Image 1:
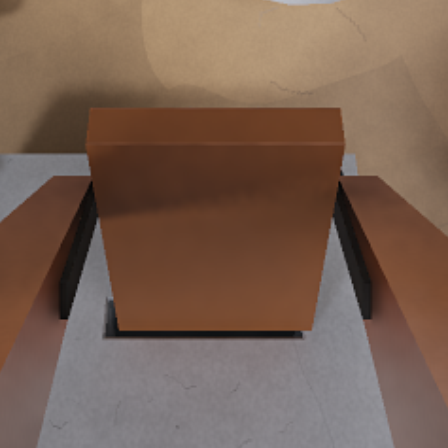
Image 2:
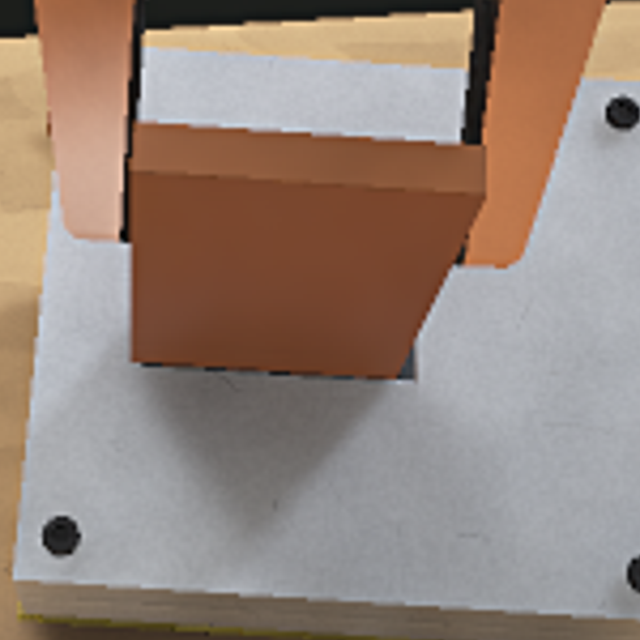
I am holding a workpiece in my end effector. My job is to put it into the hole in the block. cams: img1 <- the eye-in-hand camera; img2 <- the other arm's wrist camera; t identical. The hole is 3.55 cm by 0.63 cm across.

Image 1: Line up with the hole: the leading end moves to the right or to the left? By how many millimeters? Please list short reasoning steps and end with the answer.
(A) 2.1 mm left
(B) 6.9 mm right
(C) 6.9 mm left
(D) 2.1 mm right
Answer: Leading end at [215, 314], hole at [203, 317]
Gap along the axis ≈ 0.2 mm
Pushed straight in, it lands at [215, 314]
Its miss has a component of 11.7 px to the right
Scale that way ≈ 5.47 px/mm
Offset = 11.7 / 5.47 = 2.1 mm
Final answer: A
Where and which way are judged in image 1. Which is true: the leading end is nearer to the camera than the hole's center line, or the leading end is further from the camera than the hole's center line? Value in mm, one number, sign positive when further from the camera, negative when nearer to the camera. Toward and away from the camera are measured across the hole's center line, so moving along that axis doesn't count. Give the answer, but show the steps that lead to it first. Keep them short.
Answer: Image 1: leading end at [215, 314], hole at [203, 317]
Image 2: leading end at [263, 350], hole at [279, 348]
Let g be the gap along the axis, d the offset away from image 1's camera, and s the offset to the right in image 1
s ≈ 2.1 mm
In image 1 it looks 0.4 mm out along the axis: 0.35 g + 0.94 d - 0.02 s = 0.4
In image 2 it looks -0.8 mm out along the axis: 0.31 g - 0.93 d - 0.22 s = -0.8
Solving: g = 0.2 mm, d = 0.4 mm
Final answer: 0.4
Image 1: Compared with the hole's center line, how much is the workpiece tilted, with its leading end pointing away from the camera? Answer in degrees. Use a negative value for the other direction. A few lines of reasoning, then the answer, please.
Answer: Leading end at [215, 314]
50 mm back along its center line: [215, 173]
If it were straight, that would be at [215, 173]
The difference has a component of 0.0 px nearer to the camera
At about 6.58 px/mm, that's 0.0 / 6.58 = 0.0 mm
Its rear end leans asin(0.0 / 50) = 0° that way
Final answer: 0
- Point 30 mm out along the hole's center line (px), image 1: [202, 240]
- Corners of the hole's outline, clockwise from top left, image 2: [146, 316], [414, 334], [414, 380], [142, 362]
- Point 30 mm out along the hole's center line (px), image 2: [300, 270]
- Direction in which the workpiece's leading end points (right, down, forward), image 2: [-0.05, 0.42, 0.91]
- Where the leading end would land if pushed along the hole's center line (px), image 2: [263, 350]
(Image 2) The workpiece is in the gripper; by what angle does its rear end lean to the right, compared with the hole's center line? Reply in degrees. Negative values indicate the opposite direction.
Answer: 0
